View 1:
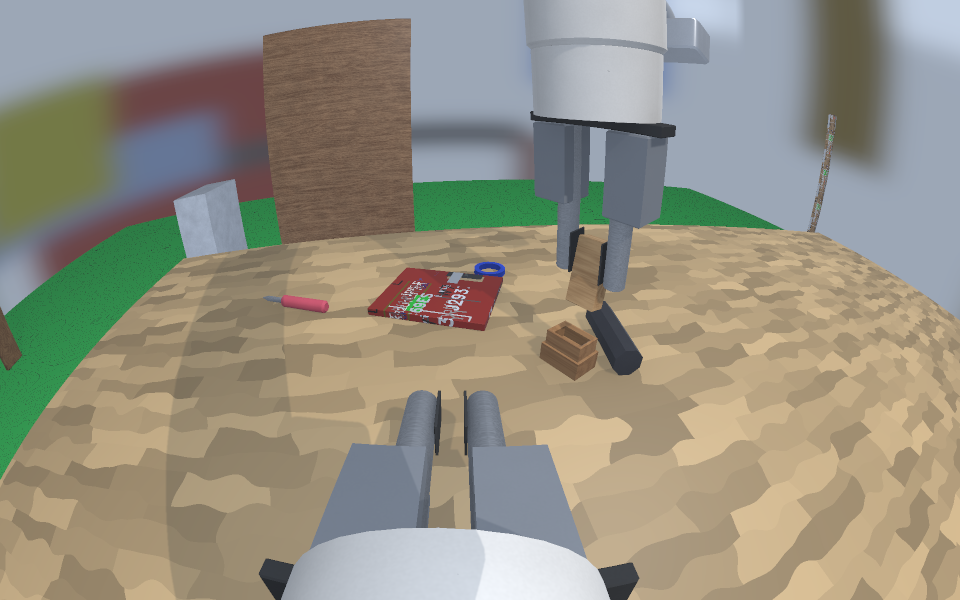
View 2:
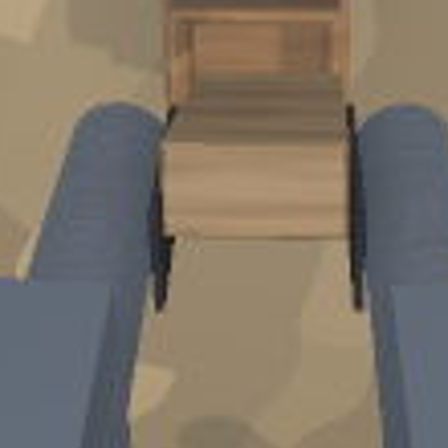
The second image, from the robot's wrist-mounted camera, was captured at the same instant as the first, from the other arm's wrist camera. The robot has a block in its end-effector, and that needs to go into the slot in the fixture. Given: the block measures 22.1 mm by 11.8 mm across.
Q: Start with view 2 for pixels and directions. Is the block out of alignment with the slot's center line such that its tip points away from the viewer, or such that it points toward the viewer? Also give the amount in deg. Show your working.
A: If it were straight, the block would be seen about 22° from end-on
It's seen about 13° from end-on
Its tail end leans 22 - 13 = 9° toward the viewer, so its tip points away from the viewer
So: 9 degrees away

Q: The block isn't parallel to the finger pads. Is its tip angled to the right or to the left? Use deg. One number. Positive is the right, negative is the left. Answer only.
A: 1

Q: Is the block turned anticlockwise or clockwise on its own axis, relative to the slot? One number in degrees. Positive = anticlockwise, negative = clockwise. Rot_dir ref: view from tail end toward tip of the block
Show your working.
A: Across its tip, its midline runs from (202, 108) to (338, 110)
Matched to the slot, that would run from (202, 108) to (338, 110)
So it's rolled about 0°
So: 0

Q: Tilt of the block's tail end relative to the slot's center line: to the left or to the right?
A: Left

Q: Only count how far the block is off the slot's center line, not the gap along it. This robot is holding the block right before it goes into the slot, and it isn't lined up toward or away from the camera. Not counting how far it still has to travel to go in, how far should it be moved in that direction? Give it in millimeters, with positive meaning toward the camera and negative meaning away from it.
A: -1.9 mm

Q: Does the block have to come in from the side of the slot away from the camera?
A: No
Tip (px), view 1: (583, 304)
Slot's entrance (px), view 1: (572, 333)
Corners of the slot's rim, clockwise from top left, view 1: (554, 329), (565, 323), (590, 337), (579, 344)
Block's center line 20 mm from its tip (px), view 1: (589, 276)
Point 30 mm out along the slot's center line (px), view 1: (578, 296)
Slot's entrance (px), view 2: (253, 65)
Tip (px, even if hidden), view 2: (270, 109)
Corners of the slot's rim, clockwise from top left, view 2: (186, 29), (320, 30), (320, 100), (188, 99)
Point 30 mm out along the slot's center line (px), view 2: (246, 132)
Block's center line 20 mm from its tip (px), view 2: (264, 141)
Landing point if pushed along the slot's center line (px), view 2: (274, 57)
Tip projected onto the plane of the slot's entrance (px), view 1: (577, 335)

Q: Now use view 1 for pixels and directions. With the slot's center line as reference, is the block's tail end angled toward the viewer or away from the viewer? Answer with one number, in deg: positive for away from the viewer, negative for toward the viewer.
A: 8
